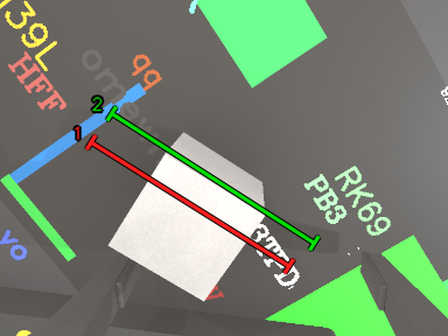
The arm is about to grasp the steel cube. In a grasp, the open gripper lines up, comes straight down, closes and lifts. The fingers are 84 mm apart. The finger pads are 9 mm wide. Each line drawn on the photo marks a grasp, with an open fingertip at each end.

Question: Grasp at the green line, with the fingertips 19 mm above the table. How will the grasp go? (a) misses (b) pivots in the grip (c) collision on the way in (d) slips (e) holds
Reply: e
